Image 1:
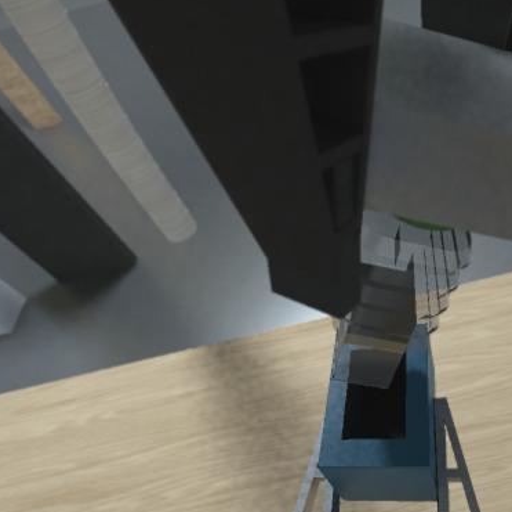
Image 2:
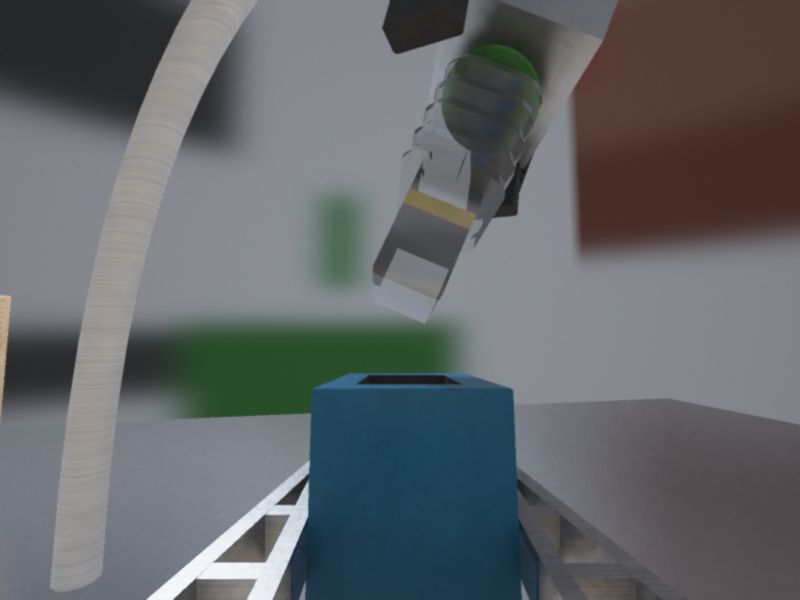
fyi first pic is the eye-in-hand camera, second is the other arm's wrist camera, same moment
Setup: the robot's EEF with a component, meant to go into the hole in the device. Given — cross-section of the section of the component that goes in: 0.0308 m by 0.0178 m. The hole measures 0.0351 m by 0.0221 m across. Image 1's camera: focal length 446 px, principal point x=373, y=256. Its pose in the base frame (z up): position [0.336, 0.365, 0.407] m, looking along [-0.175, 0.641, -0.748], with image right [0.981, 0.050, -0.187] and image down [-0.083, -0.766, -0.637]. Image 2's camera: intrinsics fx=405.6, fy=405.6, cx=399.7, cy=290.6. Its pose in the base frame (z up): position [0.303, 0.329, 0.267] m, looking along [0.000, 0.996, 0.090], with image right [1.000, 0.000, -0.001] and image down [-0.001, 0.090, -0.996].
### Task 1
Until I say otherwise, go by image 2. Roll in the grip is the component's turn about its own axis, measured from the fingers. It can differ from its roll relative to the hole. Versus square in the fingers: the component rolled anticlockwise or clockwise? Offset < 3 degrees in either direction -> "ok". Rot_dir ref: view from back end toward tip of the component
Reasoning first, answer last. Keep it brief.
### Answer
Across its tip, its midline runs from x=373, y=288 to x=430, y=313
Square in the fingers, that would run from x=376, y=294 to x=428, y=308
So it's rolled about 29° anticlockwise
Final answer: Anticlockwise
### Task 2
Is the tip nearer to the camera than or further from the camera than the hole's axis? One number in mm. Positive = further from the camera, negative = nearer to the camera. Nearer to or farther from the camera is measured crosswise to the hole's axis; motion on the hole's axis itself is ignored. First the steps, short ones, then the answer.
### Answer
Image 2: tip at x=401, y=301, hole at x=407, y=379
Image 1: tip at x=362, y=347, hole at x=375, y=390
Let g be the gap along the axis, d the offset away from image 2's camera, and s the offset to the right in image 2
s ≈ -1.5 mm
In image 2 it looks 20.6 mm out along the axis: 1.0 g + 0.06 d = 20.6
In image 1 it looks 14.8 mm out along the axis: 0.48 g + 0.8 d - 0.35 s = 14.8
Solving: g = 20.3 mm, d = 5.7 mm
Final answer: 5.7
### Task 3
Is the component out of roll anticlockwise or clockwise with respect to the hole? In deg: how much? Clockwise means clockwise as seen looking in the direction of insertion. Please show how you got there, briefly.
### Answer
Across its tip, its midline runs from x=373, y=288 to x=430, y=313
Matched to the hole, that would run from x=373, y=289 to x=430, y=313
So it's rolled about 1° anticlockwise
Final answer: Anticlockwise, 1 degree
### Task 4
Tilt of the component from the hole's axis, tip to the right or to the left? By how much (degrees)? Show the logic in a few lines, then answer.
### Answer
Tip at x=401, y=301
50 mm back along its center line: x=466, y=154
If it were straight, that would be at x=401, y=129
The difference has a component of 66.6 px to the right
At about 3.39 px/mm, that's 66.6 / 3.39 = 19.6 mm
Its back end leans asin(19.6 / 50) = 23° that way, so its tip points to the left
Final answer: Left, 23 degrees
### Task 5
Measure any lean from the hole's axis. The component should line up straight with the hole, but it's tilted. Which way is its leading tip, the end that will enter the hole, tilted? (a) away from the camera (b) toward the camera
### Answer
b
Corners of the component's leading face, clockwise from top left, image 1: x=341, y=311, x=386, y=319, x=385, y=388, x=333, y=379
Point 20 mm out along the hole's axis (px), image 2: x=407, y=299
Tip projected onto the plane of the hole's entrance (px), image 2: x=401, y=377
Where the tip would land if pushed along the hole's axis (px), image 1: x=373, y=376
